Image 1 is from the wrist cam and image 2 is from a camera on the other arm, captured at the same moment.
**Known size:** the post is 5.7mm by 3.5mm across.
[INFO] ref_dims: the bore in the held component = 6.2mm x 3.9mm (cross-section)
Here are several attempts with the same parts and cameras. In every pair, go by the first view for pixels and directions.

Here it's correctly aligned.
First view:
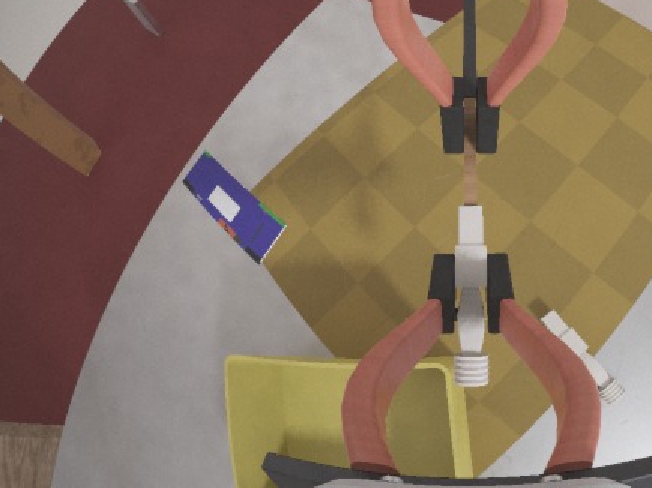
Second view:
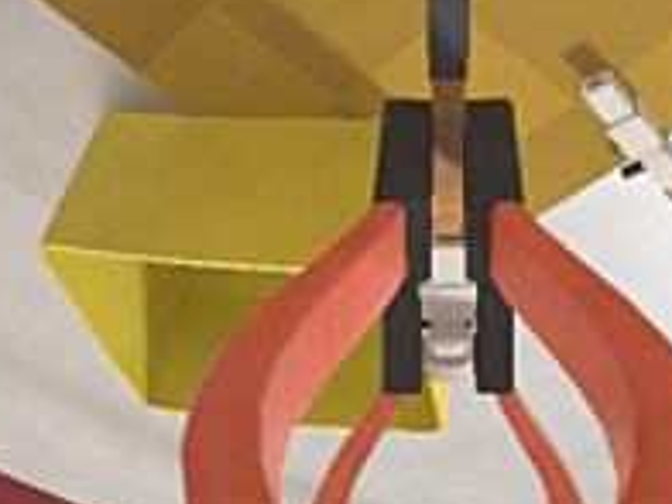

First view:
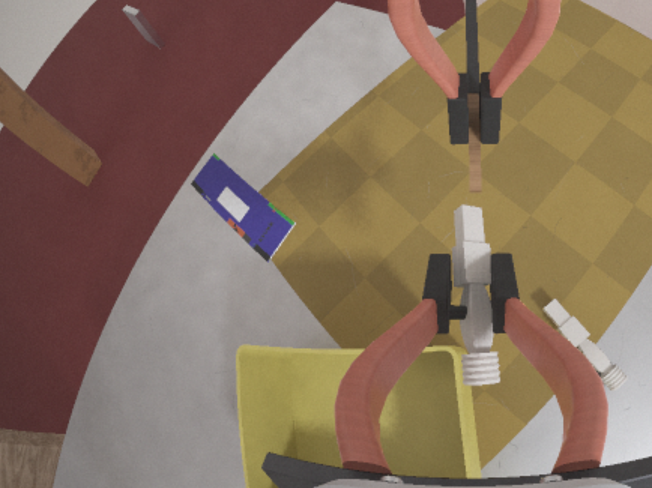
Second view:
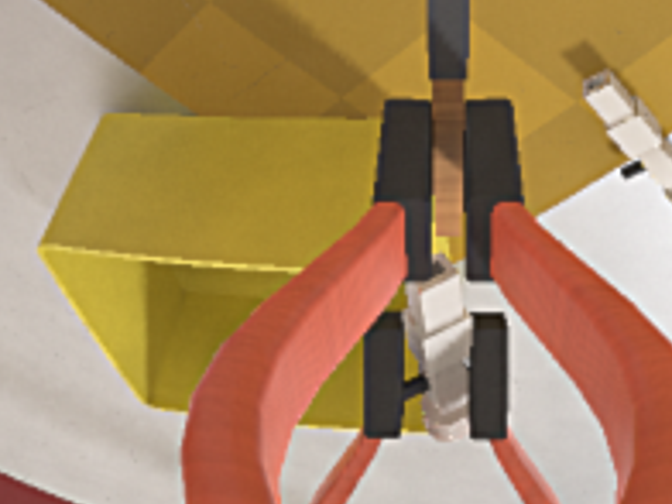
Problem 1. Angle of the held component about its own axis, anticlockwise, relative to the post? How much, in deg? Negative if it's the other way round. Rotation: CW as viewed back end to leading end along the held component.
-30

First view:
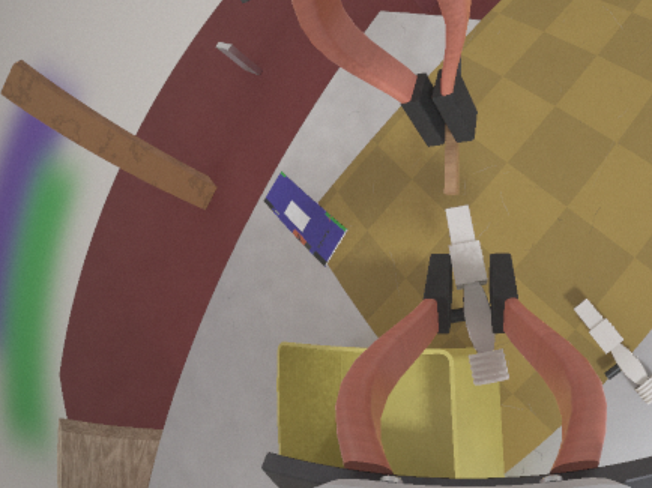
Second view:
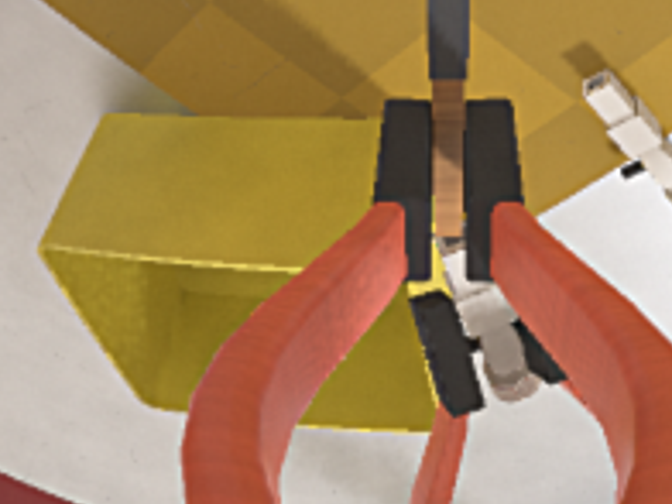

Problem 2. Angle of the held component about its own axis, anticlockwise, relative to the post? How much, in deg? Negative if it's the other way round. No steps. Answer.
-19

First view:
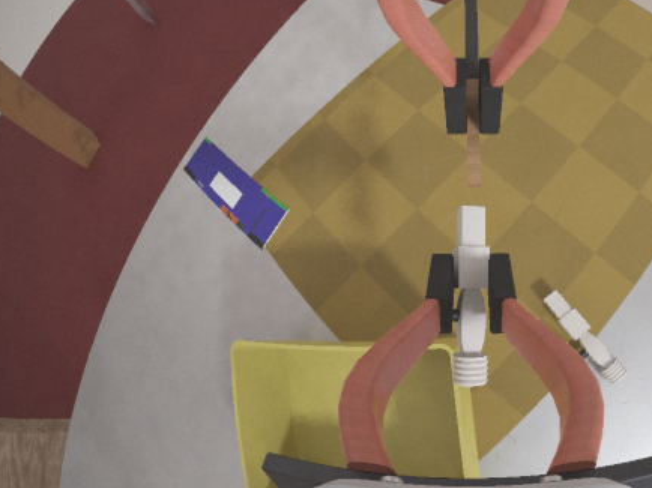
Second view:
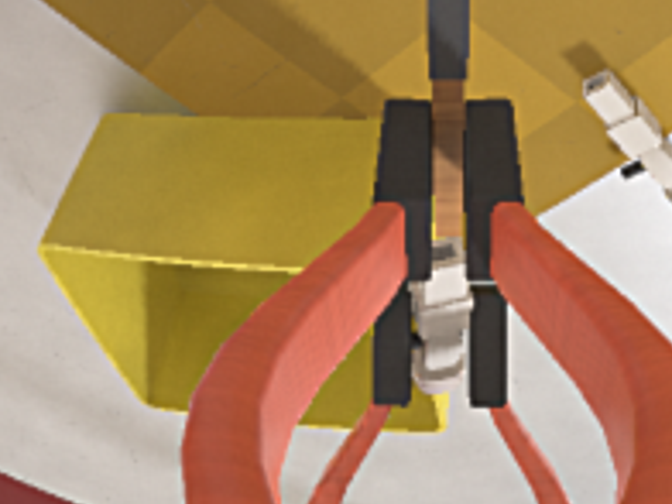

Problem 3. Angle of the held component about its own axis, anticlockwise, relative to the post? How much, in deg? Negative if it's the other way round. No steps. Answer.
-16

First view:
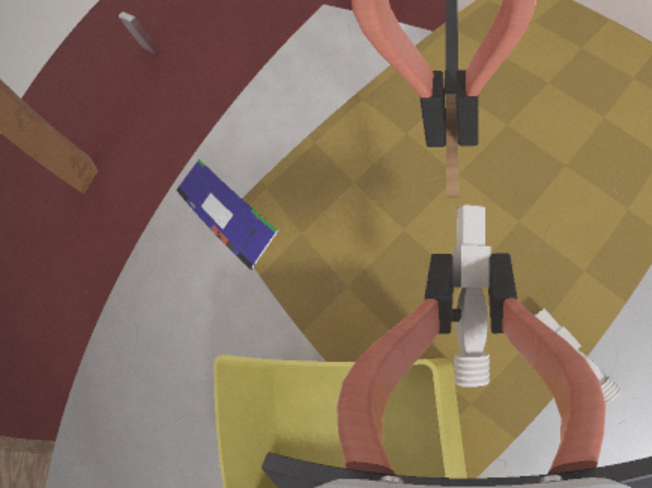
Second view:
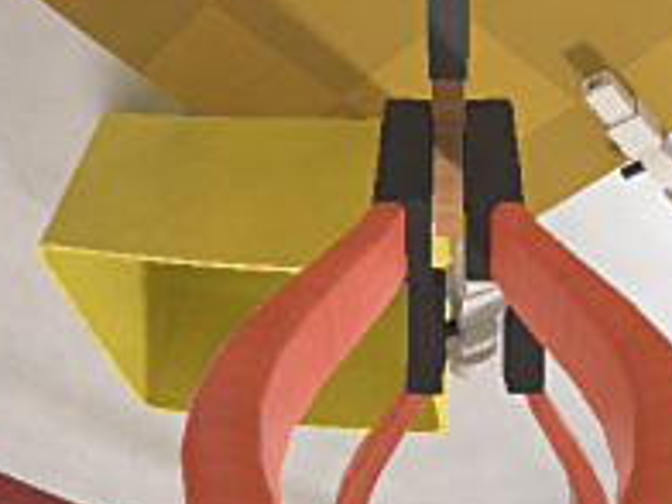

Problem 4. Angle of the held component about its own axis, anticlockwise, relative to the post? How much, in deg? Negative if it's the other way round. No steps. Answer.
-22

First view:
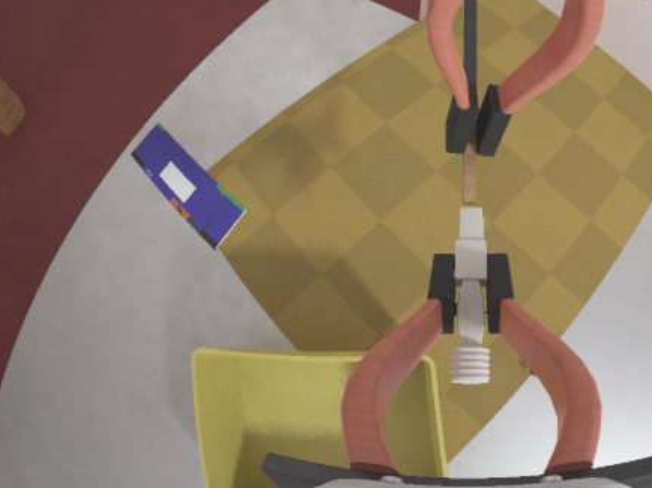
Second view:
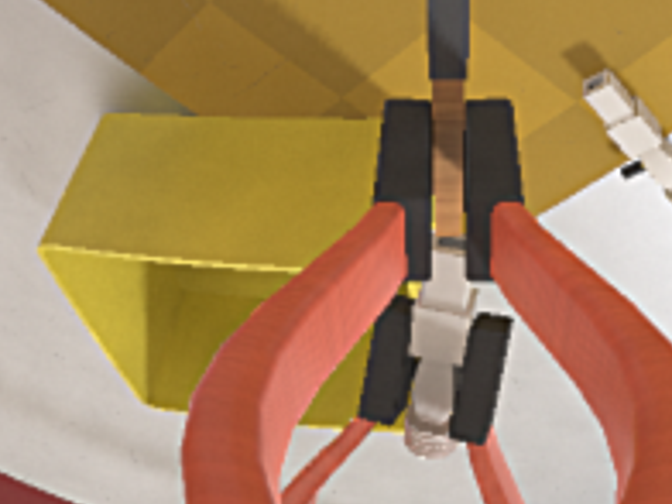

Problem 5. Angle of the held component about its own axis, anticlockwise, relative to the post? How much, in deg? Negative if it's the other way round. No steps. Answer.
13
